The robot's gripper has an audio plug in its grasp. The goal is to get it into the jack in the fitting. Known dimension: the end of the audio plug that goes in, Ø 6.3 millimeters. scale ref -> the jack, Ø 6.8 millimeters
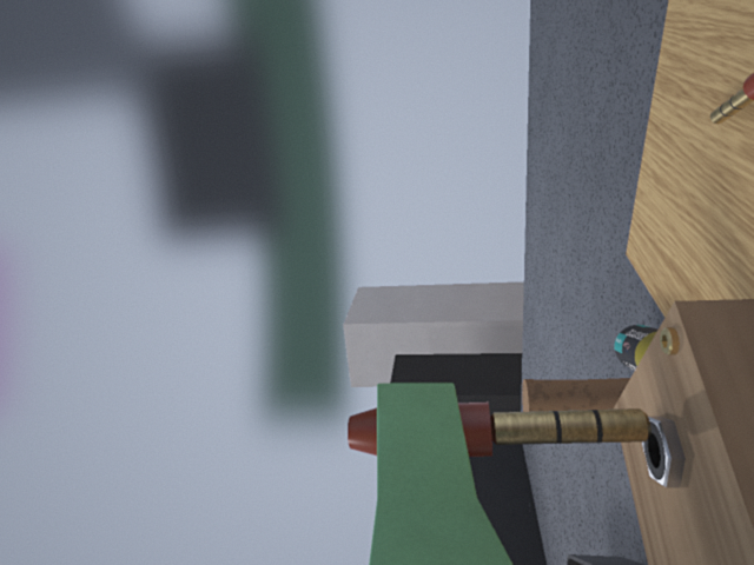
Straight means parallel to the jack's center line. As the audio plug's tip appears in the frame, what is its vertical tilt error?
Tip tilted up
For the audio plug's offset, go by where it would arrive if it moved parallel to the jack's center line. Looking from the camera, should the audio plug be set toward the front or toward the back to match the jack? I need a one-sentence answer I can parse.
It should be set toward the back.
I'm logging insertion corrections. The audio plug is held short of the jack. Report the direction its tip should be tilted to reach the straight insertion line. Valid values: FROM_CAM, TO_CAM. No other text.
FROM_CAM
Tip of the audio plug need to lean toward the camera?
No
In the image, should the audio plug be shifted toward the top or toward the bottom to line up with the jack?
Toward the bottom
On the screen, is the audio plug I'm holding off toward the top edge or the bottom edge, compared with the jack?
top
